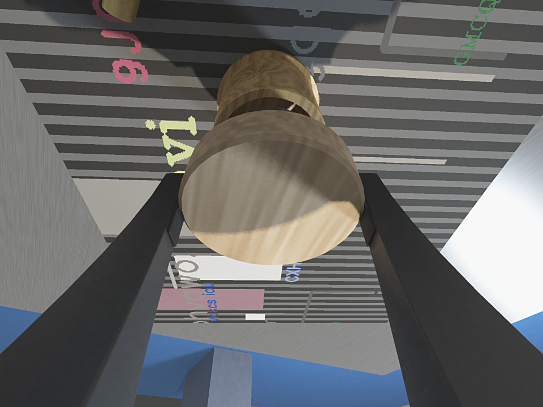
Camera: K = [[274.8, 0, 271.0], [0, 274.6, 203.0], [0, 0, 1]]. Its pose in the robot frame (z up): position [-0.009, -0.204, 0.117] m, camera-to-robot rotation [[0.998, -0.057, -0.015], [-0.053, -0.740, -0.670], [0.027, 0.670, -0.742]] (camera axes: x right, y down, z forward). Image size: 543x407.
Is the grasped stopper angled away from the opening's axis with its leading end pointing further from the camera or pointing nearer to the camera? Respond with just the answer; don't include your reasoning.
nearer

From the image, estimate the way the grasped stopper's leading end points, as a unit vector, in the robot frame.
[0.03, 0.04, -1.00]

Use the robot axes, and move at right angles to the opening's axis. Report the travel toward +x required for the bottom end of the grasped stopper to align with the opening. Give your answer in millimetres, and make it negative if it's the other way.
-1

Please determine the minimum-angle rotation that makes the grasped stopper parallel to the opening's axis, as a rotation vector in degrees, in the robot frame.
[-2, 2, 0]

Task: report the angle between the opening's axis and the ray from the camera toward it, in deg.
30°

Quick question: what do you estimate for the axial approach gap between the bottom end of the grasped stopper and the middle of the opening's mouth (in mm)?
2 mm

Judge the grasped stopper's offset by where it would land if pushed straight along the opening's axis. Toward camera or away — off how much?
1 mm toward the camera.

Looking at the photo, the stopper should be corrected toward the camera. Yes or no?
No

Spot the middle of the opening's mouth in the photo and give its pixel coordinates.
(269, 146)

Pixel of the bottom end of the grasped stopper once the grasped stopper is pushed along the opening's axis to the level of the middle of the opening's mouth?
(271, 143)

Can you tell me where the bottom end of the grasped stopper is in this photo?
(271, 146)

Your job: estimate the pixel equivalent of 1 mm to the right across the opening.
2.9
